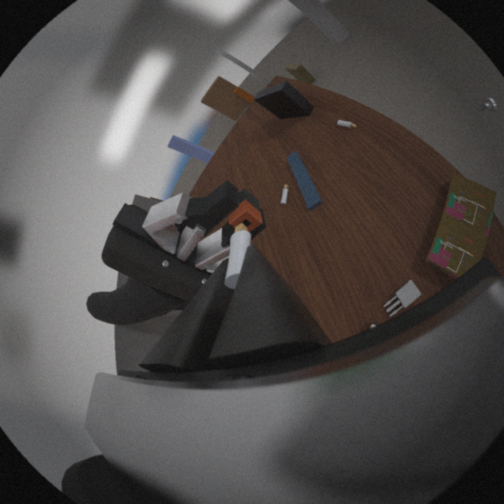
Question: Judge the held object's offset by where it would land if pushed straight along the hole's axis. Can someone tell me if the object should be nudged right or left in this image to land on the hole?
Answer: It should be nudged right.
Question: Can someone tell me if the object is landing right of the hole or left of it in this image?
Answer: It's landing left of it.
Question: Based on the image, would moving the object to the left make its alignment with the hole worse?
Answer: Yes
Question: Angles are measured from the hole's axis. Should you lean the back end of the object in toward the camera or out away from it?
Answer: away
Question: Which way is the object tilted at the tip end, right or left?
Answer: Right
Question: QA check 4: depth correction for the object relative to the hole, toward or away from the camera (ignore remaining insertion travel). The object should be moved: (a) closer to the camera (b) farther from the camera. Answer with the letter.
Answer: b
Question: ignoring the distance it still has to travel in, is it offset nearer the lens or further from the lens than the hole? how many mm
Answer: nearer the lens, 3 mm
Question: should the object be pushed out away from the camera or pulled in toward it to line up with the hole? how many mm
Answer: pushed out away from the camera, 3 mm
